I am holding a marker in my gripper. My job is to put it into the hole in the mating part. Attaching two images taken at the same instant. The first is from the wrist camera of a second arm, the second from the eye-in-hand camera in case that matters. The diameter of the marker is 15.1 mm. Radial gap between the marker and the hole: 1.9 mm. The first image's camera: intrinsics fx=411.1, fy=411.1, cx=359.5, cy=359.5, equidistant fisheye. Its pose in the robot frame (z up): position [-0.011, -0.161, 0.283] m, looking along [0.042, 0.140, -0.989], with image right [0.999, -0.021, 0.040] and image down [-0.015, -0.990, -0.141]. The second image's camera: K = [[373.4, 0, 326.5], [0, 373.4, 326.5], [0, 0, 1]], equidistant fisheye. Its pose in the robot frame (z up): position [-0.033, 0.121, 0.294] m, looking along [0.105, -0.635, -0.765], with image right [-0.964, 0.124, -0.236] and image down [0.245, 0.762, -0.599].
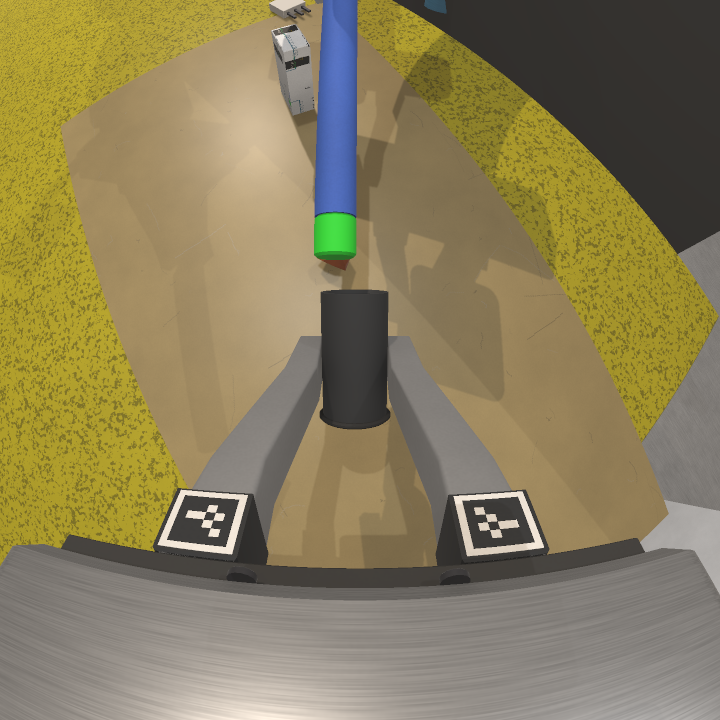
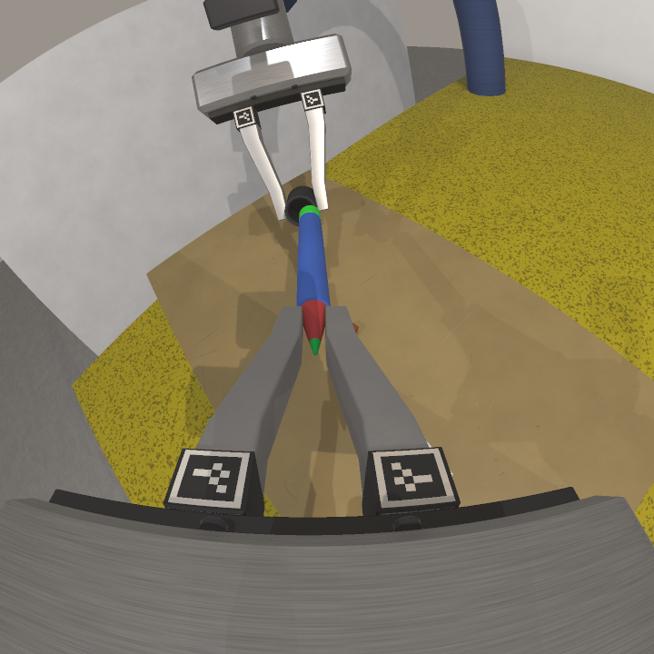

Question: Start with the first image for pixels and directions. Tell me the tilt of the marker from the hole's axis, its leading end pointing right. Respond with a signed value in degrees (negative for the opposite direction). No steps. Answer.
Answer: 0
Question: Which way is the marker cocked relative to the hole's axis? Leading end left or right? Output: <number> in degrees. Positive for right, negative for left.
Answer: 0
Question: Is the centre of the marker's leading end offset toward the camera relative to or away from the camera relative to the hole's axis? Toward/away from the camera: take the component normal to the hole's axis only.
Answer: Away
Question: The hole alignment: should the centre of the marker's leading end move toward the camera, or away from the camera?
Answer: Toward
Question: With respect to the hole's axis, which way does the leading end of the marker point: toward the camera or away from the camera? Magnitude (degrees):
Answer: Toward, 9°
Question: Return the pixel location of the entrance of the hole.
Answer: [354, 291]
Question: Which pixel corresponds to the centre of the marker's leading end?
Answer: [335, 257]
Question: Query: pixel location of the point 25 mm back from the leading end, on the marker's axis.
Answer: [335, 190]
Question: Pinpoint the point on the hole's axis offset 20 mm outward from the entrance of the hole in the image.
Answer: [354, 235]
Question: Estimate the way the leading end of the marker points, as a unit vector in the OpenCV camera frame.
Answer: [0.00, 1.00, 0.09]
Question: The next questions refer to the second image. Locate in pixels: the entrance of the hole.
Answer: [300, 211]
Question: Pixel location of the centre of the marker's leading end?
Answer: [309, 214]
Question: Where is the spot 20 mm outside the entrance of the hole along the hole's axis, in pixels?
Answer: [299, 216]
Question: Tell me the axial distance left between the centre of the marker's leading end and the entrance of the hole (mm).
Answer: 12 mm
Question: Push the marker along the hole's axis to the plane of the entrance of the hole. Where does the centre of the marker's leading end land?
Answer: [310, 211]
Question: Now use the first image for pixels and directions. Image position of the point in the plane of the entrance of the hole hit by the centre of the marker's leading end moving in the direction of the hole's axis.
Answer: [335, 291]
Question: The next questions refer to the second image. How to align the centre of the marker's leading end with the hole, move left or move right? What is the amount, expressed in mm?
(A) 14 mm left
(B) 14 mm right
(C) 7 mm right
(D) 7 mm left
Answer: D
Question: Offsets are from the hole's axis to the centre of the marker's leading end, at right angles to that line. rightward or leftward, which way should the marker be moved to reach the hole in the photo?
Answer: leftward
